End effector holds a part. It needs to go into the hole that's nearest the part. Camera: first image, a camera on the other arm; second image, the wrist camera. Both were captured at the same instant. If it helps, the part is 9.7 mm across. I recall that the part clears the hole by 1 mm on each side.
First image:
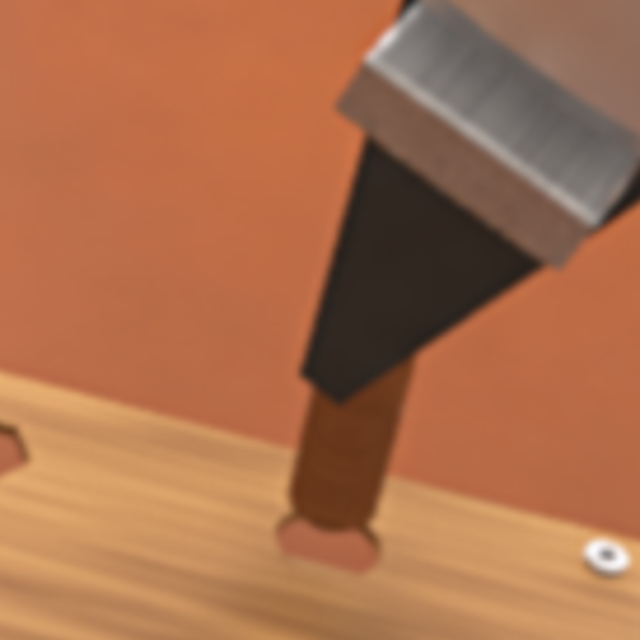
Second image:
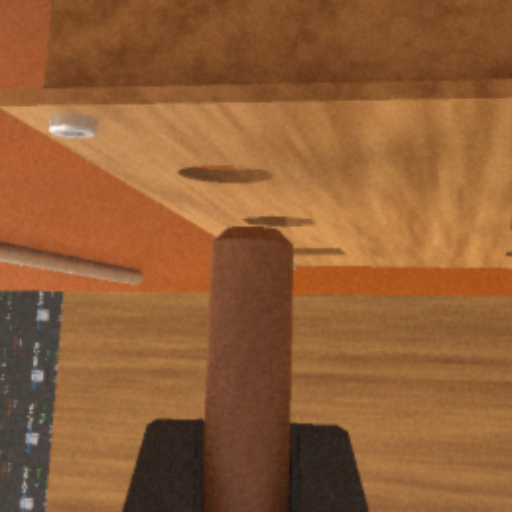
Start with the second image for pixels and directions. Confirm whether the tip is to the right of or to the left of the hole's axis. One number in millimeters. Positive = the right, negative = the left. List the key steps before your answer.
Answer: Tip at (252, 229), hole at (225, 174)
Gap along the axis ≈ 6.5 mm
Pushed straight in, it lands at (254, 175)
Its miss has a component of 28.8 px to the right
Scale that way ≈ 8.29 px/mm
Offset = 28.8 / 8.29 = 3.5 mm
Answer: 3.5

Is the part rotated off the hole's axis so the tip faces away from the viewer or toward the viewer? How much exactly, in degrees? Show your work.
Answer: If it were straight, the part would be seen about 83° from end-on
It's seen about 83° from end-on
Its rear end leans 83 - 83 = 0°
Answer: 0°
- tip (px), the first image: (329, 513)
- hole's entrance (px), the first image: (328, 541)
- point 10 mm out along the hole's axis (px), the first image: (346, 470)
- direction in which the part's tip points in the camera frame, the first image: [-0.11, 0.80, 0.60]
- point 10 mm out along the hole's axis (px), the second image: (222, 258)
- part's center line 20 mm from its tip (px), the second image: (247, 407)
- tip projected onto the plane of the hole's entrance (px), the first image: (317, 559)

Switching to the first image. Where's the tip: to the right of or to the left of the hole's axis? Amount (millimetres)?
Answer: left, 0.7 mm
